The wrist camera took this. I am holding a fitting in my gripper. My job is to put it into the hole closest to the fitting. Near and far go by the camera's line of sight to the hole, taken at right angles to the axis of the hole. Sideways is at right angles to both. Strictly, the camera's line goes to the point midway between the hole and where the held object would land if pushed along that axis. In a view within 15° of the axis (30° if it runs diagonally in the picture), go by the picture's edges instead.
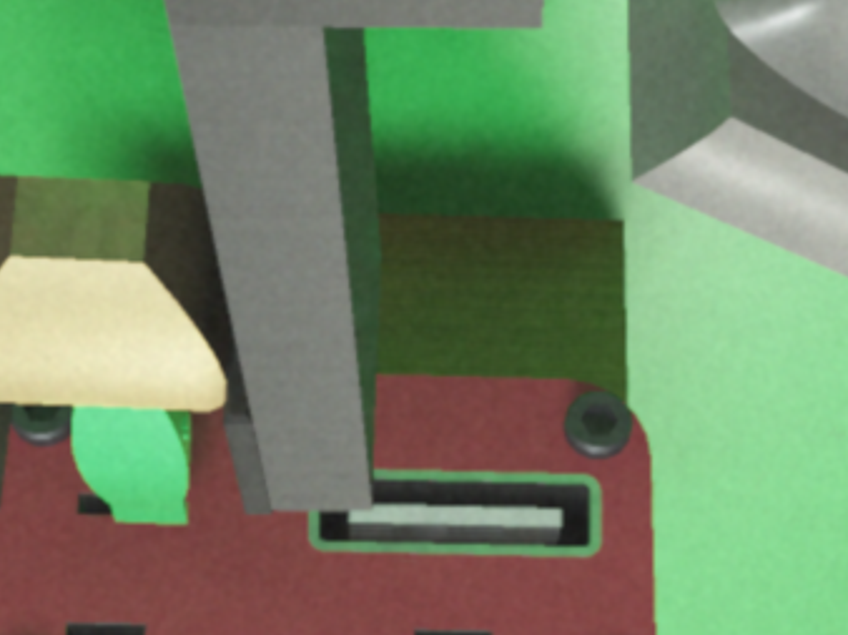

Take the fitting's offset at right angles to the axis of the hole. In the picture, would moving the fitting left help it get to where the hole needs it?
Yes

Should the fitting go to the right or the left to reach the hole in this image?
The left

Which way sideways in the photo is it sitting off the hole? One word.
right

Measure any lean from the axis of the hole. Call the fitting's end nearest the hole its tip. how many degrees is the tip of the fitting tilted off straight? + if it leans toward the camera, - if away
-4°

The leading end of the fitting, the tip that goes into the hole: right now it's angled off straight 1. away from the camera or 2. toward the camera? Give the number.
1

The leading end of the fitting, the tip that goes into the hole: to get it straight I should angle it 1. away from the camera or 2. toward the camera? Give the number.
2

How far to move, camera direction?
3.4 mm away from the camera.

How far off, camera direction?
3.4 mm too close to the camera.

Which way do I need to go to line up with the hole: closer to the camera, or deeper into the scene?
Deeper into the scene.
